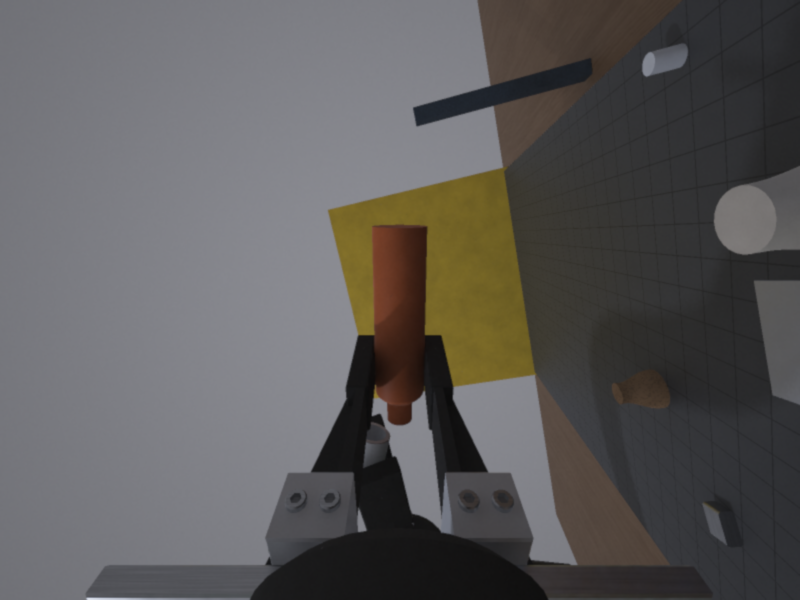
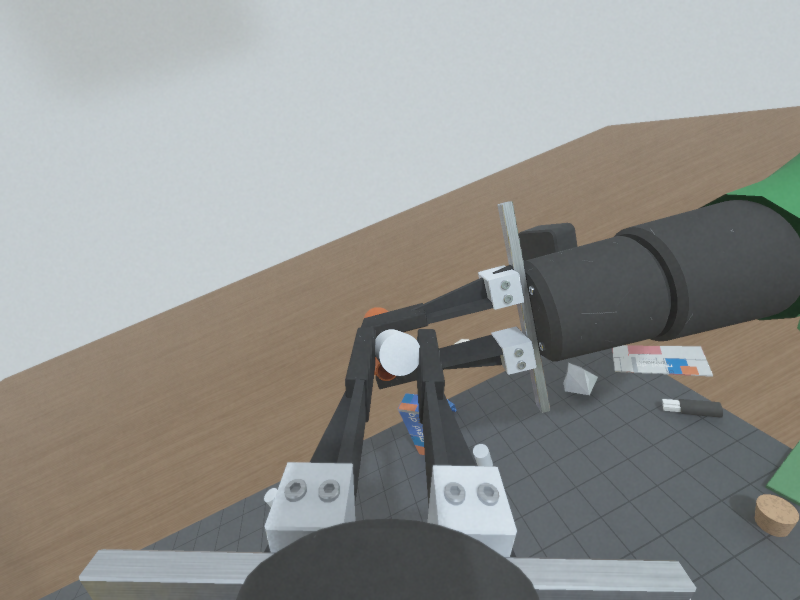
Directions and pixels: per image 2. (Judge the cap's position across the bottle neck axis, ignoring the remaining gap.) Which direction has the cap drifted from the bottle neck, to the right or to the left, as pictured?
It has drifted to the right.
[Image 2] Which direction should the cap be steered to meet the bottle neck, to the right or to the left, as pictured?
It should be steered to the left.
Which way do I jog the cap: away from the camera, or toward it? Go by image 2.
away
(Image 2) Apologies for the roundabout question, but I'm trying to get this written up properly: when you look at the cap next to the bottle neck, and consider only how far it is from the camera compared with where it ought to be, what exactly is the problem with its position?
It's too close to the camera
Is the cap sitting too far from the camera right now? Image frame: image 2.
No
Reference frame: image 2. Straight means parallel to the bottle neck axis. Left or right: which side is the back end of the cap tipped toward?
Right
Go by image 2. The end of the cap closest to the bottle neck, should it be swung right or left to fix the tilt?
It should be swung right.
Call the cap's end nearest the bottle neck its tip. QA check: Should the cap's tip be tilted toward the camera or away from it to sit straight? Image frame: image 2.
The tip should be tilted 13° toward the camera.
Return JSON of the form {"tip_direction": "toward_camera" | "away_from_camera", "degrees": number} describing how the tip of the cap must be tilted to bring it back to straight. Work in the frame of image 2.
{"tip_direction": "toward_camera", "degrees": 13}
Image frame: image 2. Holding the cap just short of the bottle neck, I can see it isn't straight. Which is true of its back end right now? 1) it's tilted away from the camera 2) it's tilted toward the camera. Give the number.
2
